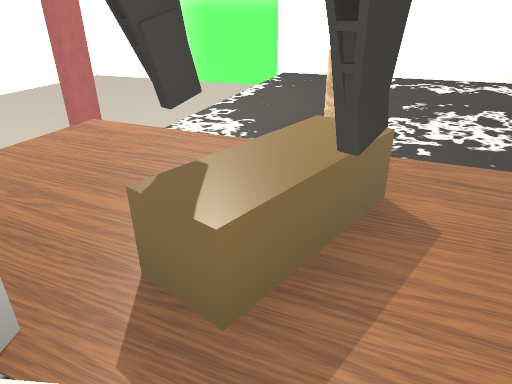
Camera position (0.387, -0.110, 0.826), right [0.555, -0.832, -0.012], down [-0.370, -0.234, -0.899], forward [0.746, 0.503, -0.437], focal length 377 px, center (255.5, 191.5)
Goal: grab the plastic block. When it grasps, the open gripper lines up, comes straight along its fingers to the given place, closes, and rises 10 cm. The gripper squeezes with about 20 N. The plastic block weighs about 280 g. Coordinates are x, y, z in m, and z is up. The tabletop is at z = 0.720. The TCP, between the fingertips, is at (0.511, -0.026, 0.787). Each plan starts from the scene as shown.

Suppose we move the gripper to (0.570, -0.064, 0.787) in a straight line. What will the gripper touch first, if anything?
Nothing

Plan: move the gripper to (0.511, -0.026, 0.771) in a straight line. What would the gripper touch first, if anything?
Nothing

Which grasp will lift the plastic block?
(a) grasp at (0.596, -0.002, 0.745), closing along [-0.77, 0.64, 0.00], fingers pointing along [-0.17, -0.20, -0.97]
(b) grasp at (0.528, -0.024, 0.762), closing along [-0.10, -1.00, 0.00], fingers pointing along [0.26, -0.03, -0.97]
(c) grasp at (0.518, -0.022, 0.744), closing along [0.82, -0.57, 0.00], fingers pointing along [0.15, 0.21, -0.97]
(b)
